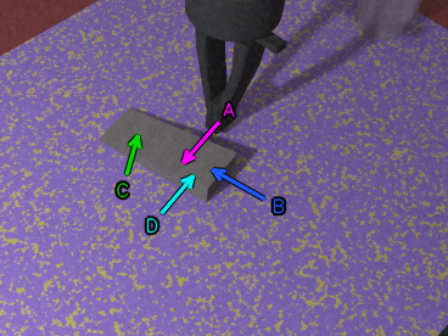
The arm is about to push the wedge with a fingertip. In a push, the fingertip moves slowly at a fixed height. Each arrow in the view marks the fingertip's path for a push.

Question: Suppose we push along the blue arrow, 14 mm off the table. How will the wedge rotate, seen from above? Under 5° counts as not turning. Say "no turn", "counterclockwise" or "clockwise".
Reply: no turn

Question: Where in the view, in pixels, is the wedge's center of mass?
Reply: [179, 156]

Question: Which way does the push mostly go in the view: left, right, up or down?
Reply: left

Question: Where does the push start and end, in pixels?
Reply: From [263, 198] to [213, 170]
